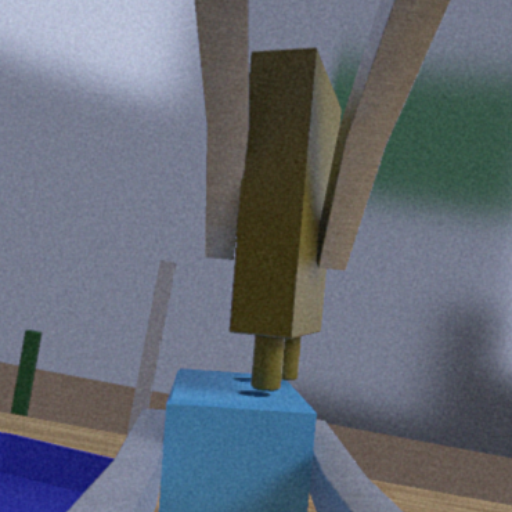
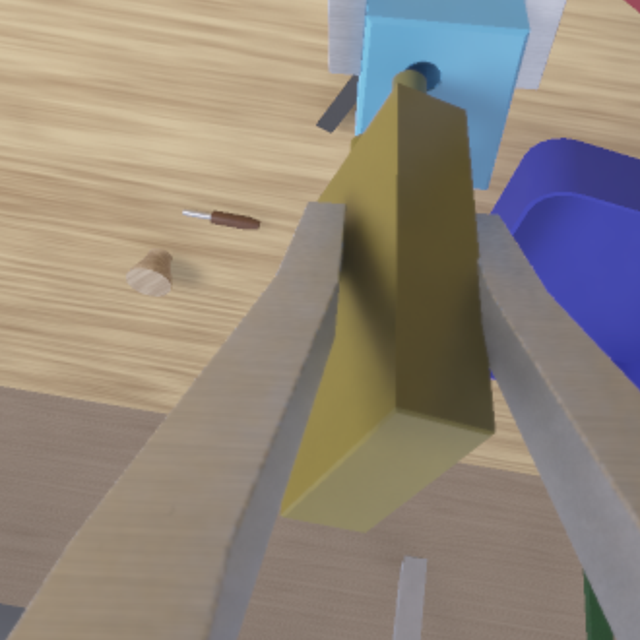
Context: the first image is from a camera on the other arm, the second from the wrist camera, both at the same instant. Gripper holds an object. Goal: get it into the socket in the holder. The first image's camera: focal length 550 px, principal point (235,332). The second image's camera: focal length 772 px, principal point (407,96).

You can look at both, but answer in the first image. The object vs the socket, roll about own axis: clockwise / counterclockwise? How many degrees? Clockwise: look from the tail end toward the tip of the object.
clockwise, 21.6°
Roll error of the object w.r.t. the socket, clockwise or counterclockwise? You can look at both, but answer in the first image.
clockwise
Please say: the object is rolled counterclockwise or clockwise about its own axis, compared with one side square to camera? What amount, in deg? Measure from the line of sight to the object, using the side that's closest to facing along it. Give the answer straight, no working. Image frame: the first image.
clockwise, 13.5°
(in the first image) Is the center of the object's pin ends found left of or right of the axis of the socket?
right
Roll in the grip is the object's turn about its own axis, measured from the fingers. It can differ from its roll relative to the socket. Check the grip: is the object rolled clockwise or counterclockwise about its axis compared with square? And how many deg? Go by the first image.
clockwise, 22.1°
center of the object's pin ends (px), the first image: (275,383)
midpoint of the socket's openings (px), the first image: (250,386)
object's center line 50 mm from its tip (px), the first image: (292,181)
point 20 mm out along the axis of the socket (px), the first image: (256,306)
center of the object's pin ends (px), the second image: (387,113)
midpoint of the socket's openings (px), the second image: (417,112)
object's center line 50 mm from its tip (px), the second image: (382,326)
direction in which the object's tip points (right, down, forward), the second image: [0.00, -0.66, 0.75]
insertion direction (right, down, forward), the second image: [0.00, -0.66, 0.75]
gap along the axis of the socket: 1.2 mm
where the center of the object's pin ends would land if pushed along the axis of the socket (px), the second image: (387,109)
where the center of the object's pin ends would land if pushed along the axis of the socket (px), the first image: (275,388)
